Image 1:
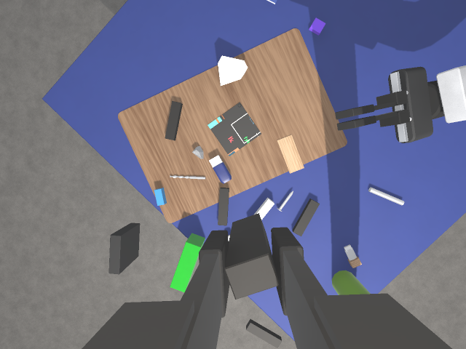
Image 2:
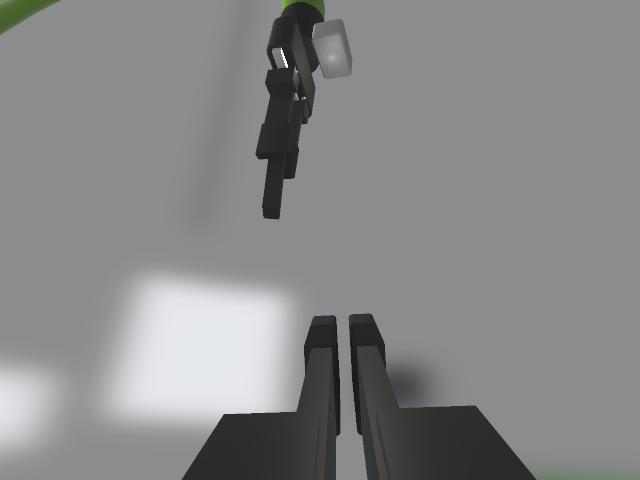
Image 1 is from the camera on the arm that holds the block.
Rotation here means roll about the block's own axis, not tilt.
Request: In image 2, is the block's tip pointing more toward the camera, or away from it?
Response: toward

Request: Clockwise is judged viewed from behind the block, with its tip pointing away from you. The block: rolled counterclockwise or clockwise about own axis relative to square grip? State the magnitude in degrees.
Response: counterclockwise, 16°
